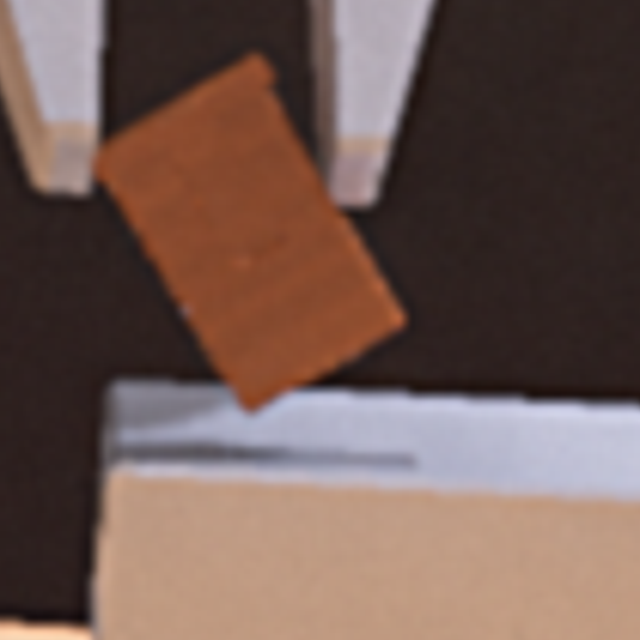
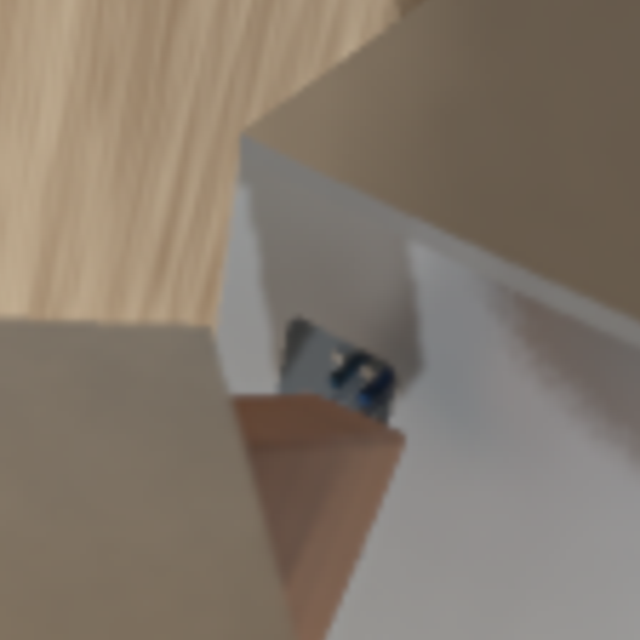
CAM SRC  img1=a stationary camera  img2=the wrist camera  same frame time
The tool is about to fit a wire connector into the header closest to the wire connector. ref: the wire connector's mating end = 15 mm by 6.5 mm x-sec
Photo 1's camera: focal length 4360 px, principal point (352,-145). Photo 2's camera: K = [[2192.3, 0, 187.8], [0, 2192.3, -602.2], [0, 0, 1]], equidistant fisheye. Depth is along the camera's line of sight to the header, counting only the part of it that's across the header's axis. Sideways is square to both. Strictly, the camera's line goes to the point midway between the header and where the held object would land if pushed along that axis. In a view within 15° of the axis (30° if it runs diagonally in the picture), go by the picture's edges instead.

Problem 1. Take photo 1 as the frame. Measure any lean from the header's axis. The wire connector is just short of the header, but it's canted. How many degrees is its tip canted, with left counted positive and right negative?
-33°
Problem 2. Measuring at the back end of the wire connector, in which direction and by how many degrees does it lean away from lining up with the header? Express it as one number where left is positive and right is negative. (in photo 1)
+33°
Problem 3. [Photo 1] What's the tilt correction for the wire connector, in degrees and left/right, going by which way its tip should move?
33° left
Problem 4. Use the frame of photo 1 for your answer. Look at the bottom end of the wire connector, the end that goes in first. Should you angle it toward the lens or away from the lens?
toward
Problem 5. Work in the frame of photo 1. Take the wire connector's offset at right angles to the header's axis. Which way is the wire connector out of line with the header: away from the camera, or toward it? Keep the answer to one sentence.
It is out of line away from the camera.
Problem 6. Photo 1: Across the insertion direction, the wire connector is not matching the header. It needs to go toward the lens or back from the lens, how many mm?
Toward the lens, 3.6 mm.
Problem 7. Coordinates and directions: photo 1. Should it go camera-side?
Yes.
